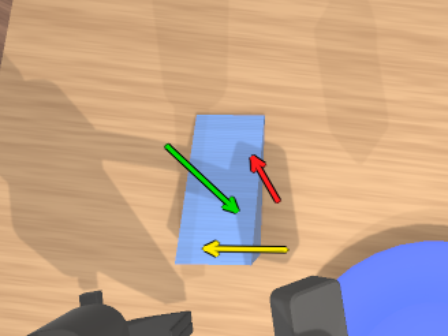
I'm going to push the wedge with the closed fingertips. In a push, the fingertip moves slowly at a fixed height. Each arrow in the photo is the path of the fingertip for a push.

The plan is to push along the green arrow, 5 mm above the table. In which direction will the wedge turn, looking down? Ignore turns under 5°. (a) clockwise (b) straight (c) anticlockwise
a
